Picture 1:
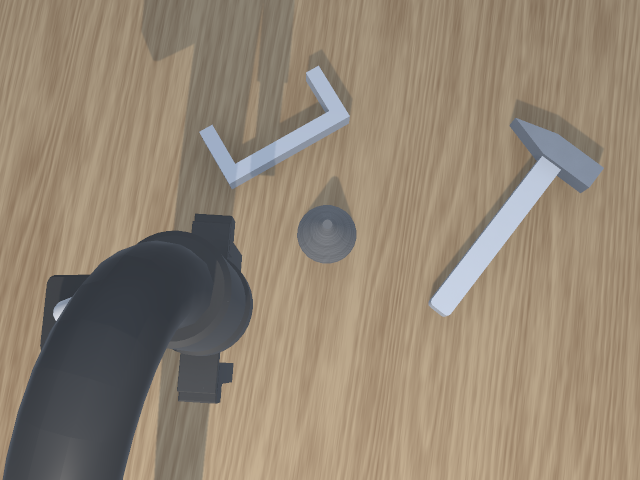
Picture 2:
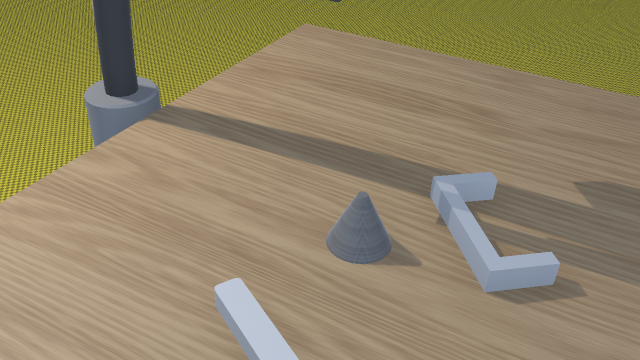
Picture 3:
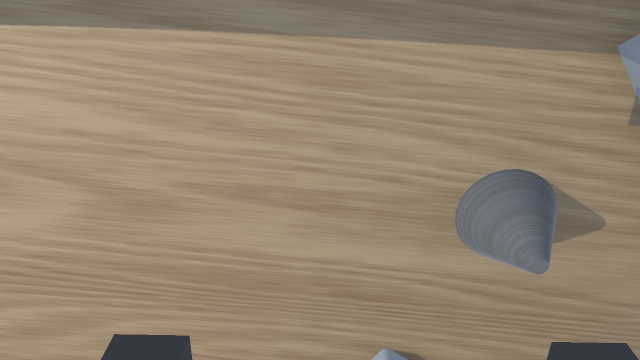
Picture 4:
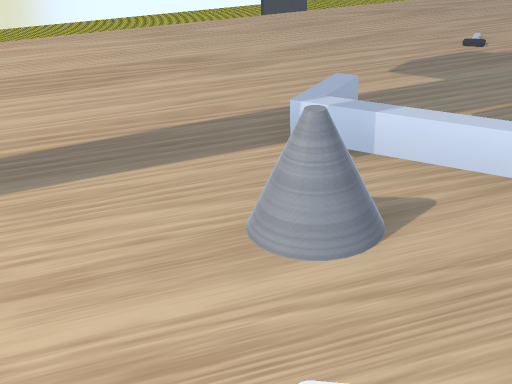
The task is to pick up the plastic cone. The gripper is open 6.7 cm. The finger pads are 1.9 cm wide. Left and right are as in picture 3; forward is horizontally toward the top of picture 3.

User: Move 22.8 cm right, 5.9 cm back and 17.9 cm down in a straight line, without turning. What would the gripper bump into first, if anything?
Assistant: The U-shaped solid steel piece
